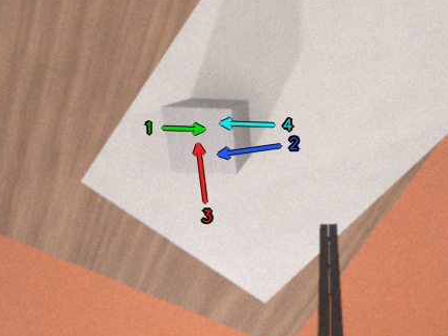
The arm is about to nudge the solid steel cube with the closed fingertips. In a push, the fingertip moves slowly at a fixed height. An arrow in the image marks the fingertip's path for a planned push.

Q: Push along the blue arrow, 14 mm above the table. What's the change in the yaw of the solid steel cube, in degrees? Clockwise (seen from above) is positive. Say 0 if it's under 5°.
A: 32
